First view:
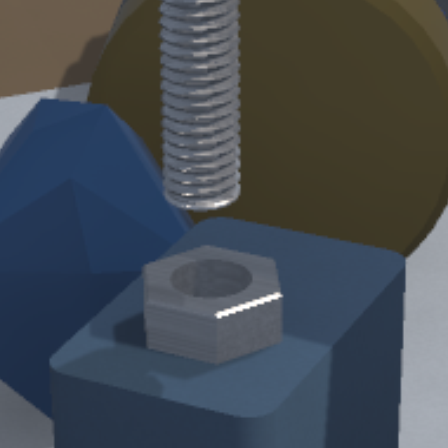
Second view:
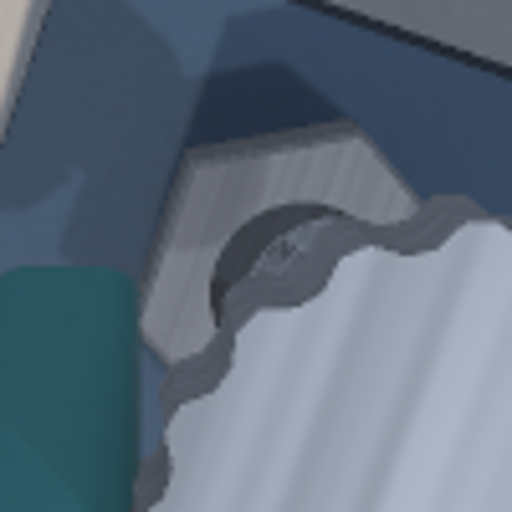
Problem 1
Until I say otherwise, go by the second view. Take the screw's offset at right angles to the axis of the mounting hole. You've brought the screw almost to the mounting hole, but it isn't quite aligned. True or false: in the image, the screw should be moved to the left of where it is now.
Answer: True

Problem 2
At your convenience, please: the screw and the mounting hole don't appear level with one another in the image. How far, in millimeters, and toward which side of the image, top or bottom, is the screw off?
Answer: Toward the top, 1.2 mm
